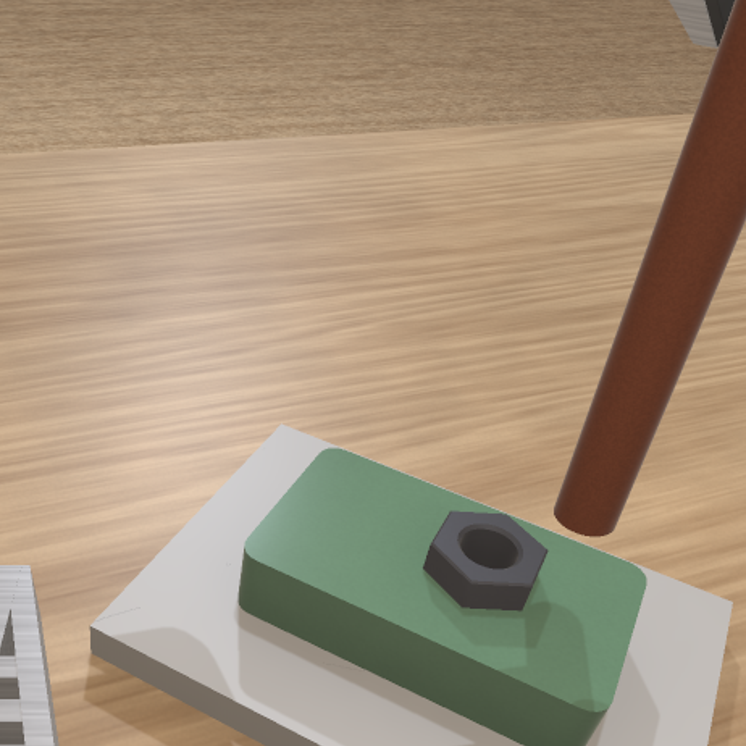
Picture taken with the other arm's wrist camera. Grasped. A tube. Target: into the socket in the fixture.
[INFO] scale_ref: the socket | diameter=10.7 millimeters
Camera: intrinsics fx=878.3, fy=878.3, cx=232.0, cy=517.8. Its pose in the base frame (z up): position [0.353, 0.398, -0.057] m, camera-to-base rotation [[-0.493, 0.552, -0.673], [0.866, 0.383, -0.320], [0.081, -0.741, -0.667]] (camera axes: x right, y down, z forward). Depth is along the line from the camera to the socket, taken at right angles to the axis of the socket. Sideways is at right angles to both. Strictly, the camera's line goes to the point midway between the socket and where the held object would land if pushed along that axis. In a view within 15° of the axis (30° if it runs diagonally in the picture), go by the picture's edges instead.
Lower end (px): [584, 516]
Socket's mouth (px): [490, 545]
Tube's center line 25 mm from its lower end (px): [634, 389]
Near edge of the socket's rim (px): [482, 563]
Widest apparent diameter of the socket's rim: 60 px
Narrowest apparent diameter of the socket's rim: 37 px
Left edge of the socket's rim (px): [462, 534]
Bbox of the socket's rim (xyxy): [461, 526, 519, 566]
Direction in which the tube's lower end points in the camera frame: [-0.04, 0.76, 0.65]
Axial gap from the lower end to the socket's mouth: 14 mm
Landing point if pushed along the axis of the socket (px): [558, 572]

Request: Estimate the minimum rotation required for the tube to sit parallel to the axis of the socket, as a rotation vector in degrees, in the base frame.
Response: [-3, 0, 0]

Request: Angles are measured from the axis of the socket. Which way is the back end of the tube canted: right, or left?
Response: It's canted left.

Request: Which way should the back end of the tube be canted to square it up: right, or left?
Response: It should be canted right.

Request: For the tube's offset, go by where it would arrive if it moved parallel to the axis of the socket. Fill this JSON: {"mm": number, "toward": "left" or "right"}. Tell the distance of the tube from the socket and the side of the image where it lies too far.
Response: {"mm": 13, "toward": "right"}

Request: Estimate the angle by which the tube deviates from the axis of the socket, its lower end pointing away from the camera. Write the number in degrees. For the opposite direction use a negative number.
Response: -0.1

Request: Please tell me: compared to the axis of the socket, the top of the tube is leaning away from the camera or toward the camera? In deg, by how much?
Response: 0.1° away
